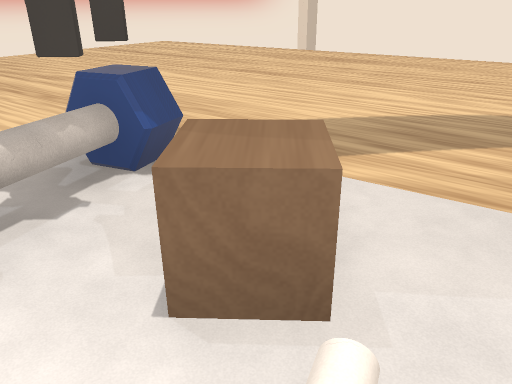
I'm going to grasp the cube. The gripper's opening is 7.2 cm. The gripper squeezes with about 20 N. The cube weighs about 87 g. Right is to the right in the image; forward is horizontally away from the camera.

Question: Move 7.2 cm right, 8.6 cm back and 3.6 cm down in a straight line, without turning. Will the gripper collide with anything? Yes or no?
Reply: Yes
